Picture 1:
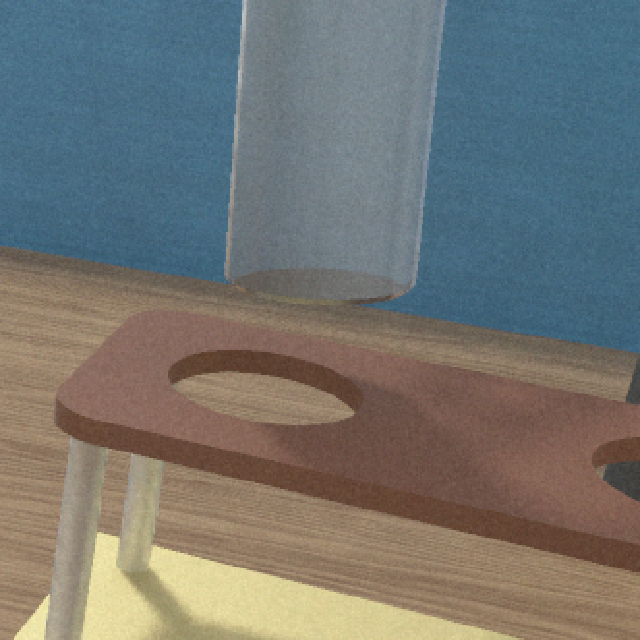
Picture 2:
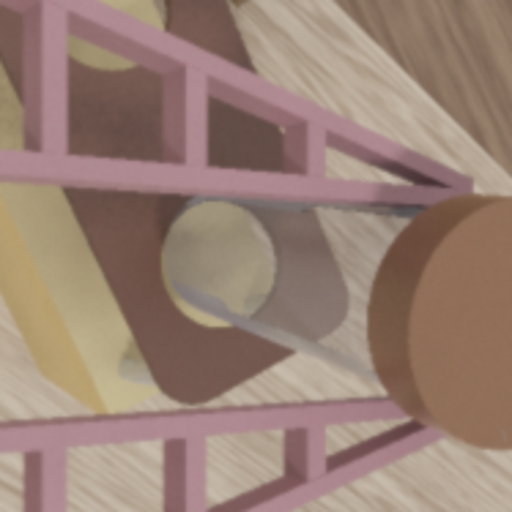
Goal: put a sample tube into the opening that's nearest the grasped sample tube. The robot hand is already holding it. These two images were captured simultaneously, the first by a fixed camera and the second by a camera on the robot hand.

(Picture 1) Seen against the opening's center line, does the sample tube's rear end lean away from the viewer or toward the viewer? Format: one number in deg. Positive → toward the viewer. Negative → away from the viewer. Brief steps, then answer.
If it were straight, the sample tube would be seen about 72° from end-on
It's seen about 77° from end-on
Its rear end leans 77 - 72 = 5° away from the viewer, so its tip points toward the viewer
Answer: -5
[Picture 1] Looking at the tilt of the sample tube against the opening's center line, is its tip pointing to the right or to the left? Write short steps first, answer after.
Tip at [318, 285]
30 mm back along its center line: [339, 41]
If it were straight, that would be at [364, 46]
The difference has a component of 25.7 px to the left
At about 8.5 px/mm, that's 25.7 / 8.5 = 3.0 mm
Its rear end leans asin(3.0 / 30) = 6° that way, so its tip points to the right
Answer: Right
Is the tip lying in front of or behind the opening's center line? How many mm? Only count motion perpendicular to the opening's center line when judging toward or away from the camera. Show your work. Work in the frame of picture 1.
Picture 1: tip at [318, 285], opening at [265, 385]
Picture 2: tip at [226, 251], opening at [223, 263]
Let g be the gap along the axis, d the offset away from picture 1's camera, and s the offset to the right in picture 1
s ≈ 4.3 mm
In picture 1 it looks 13.5 mm out along the axis: 0.93 g + 0.36 d = 13.5
In picture 2 it looks 0.6 mm out along the axis: 0.38 g - 0.8 d - 0.46 s = 0.6
Solving: g = 13.3 mm, d = 3.1 mm
Answer: 3.1 mm behind
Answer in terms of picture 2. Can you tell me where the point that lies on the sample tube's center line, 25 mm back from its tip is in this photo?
[283, 266]
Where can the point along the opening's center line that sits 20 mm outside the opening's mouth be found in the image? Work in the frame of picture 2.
[266, 260]
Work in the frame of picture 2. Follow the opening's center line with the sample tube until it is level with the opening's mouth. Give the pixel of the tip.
[199, 254]
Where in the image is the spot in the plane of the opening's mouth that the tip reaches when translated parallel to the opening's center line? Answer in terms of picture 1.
[300, 382]
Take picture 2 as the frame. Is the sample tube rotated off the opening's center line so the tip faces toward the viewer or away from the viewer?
Away
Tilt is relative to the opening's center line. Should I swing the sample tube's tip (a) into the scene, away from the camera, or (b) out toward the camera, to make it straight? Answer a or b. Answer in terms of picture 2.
b
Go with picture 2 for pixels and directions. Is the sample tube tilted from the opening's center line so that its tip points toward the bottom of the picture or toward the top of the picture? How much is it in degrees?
8 degrees up
